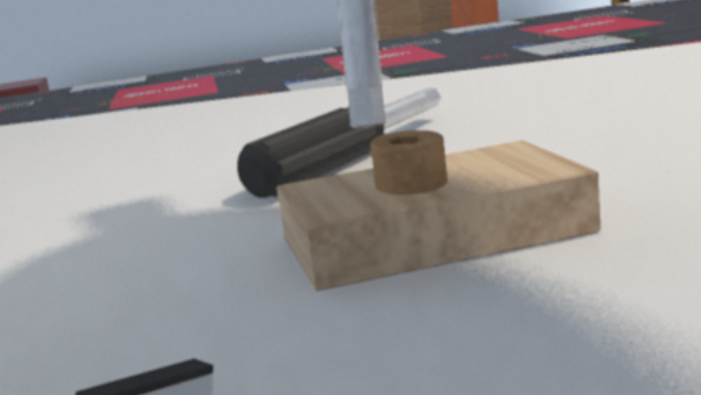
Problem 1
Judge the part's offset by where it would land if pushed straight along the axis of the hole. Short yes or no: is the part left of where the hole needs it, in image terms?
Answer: Yes
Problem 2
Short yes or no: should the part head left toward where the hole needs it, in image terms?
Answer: No
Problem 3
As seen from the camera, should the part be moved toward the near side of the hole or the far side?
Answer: far
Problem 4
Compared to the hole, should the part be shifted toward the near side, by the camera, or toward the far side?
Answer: Toward the far side, 2.7 mm.
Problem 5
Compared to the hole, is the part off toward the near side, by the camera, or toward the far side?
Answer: Toward the near side, 2.7 mm.
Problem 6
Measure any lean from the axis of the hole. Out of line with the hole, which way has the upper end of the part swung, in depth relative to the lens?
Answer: Away from the lens
